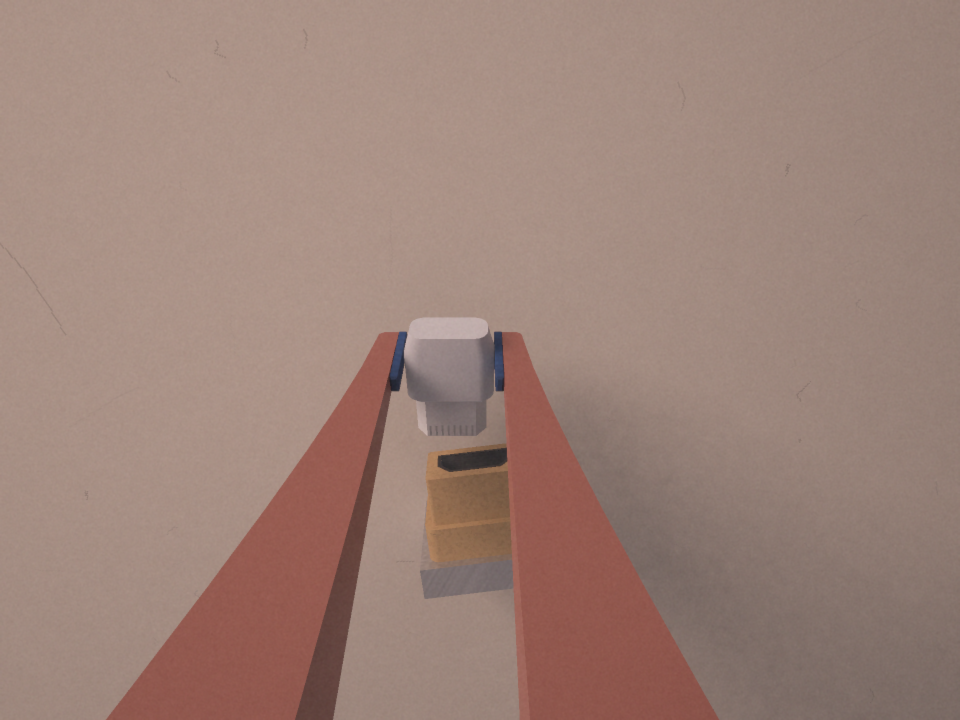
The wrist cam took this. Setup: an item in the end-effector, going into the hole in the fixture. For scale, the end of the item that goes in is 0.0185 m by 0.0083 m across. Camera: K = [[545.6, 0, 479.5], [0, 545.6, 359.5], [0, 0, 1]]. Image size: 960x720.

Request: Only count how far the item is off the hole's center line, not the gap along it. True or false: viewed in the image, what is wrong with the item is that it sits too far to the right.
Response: False
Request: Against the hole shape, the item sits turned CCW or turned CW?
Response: CW
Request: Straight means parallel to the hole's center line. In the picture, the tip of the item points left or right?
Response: left
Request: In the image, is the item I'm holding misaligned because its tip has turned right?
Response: No
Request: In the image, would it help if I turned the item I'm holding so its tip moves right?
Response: Yes
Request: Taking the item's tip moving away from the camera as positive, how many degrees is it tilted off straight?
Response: 19°
